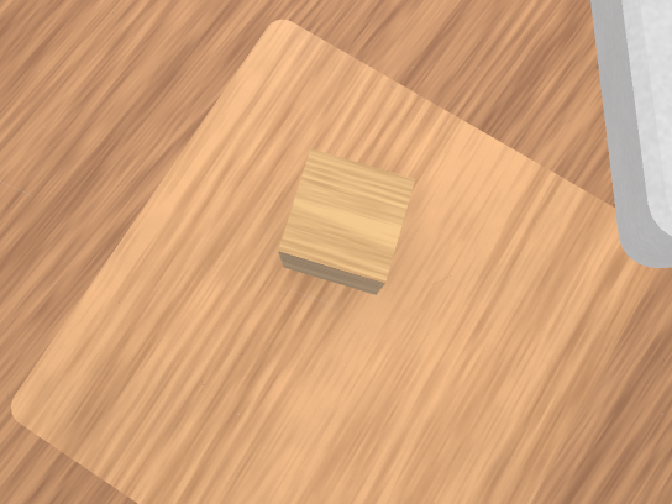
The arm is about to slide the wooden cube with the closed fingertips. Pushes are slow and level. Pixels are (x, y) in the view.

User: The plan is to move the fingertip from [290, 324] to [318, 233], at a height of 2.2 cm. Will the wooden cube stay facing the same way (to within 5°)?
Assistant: No.
